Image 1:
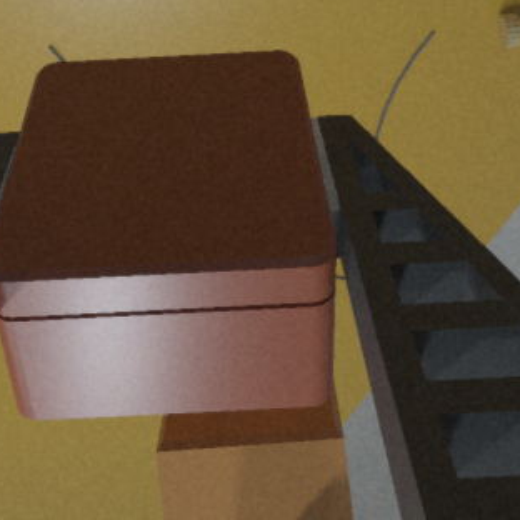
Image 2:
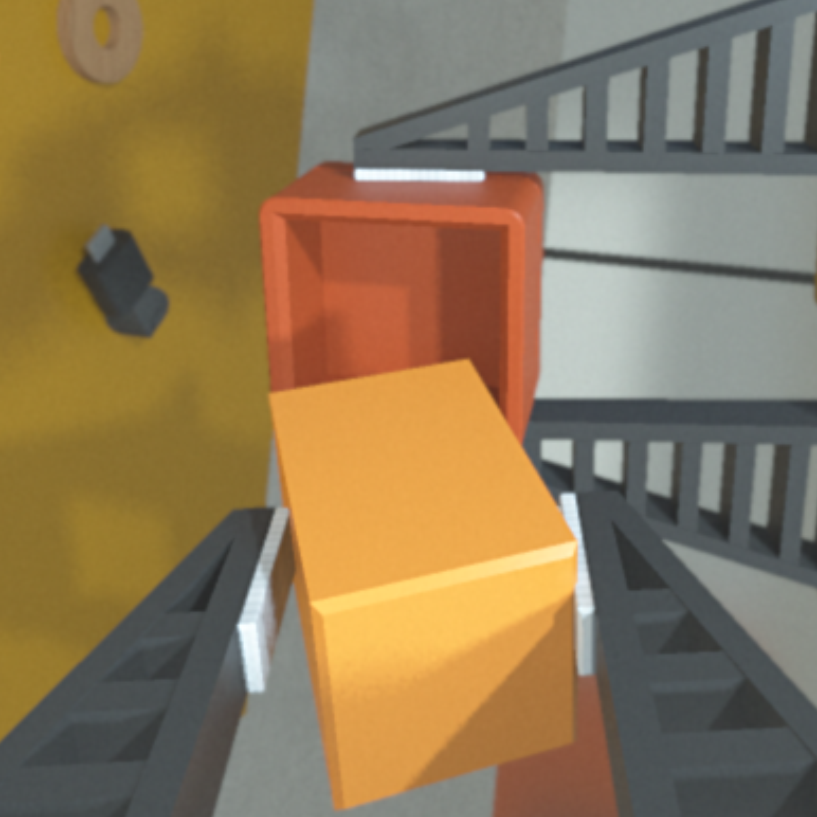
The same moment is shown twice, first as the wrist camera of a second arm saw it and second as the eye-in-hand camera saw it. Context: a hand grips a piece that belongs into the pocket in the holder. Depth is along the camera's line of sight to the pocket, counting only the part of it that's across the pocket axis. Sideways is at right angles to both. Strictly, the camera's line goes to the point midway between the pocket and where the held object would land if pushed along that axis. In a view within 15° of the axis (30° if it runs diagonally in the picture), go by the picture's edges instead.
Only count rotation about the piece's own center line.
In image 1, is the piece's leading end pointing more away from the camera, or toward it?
toward
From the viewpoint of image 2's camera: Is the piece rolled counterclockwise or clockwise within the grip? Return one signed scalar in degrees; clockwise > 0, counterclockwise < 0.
1
